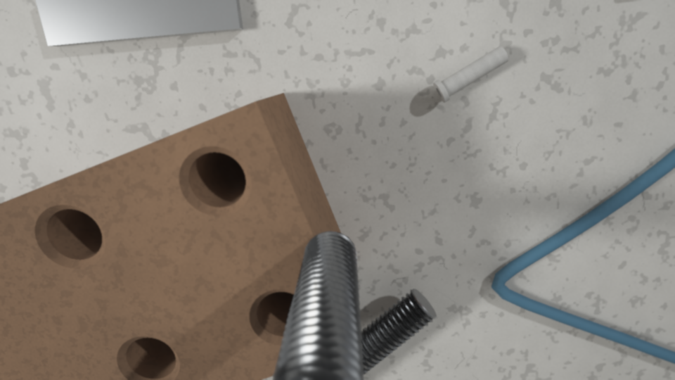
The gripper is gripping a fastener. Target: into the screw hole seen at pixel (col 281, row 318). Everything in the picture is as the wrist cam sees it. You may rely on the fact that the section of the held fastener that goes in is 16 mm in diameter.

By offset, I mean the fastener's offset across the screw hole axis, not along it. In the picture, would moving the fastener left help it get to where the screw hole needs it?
Yes

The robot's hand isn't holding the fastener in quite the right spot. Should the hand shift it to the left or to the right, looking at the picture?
It should shift it to the left.

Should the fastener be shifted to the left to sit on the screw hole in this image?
Yes

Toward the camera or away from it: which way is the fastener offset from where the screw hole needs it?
Toward

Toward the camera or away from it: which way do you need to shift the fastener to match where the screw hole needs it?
Away

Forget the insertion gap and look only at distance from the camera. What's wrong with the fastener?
Too close to the camera.
